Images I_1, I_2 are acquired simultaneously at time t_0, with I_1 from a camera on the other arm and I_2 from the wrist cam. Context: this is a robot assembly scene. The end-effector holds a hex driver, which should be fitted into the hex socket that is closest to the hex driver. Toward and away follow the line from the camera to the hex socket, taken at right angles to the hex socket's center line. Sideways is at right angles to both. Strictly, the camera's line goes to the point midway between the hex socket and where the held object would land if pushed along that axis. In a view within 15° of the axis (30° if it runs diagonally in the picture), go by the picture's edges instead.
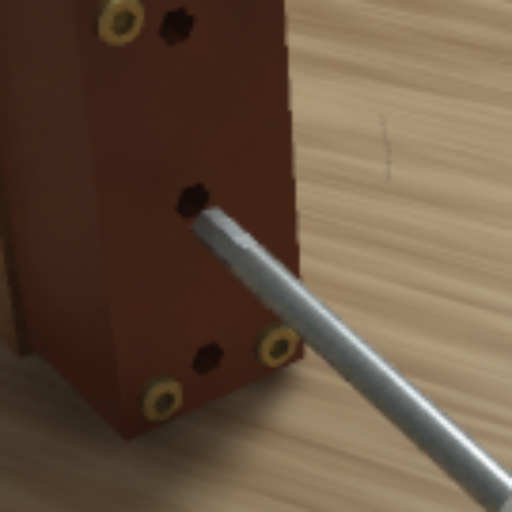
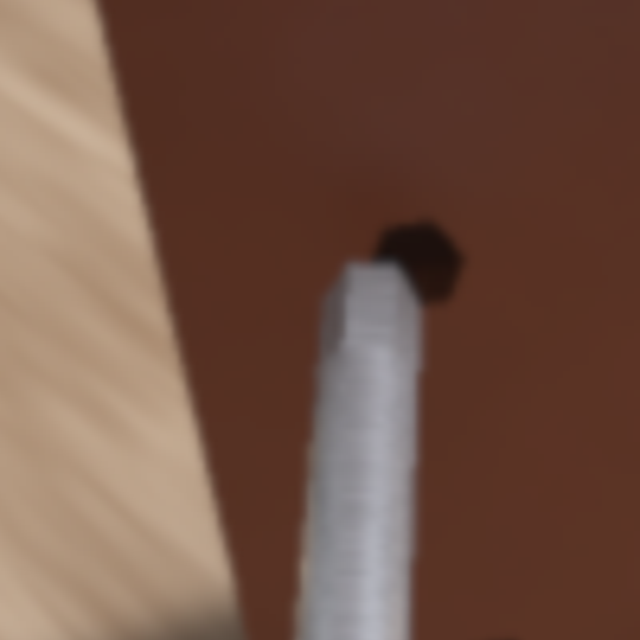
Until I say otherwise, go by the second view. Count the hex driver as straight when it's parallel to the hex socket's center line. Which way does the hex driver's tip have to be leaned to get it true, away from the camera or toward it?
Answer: Away
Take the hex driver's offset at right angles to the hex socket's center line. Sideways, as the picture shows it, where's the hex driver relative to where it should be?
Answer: Too far left
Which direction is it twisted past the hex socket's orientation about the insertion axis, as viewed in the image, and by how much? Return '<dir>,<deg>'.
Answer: clockwise,14
